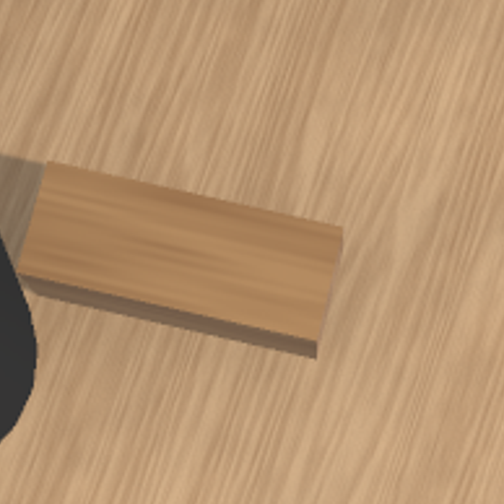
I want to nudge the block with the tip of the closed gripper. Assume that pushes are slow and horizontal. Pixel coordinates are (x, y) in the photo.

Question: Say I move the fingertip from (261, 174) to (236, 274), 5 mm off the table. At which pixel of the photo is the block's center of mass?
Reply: (186, 262)

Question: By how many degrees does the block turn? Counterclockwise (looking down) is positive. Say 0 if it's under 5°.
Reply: -30
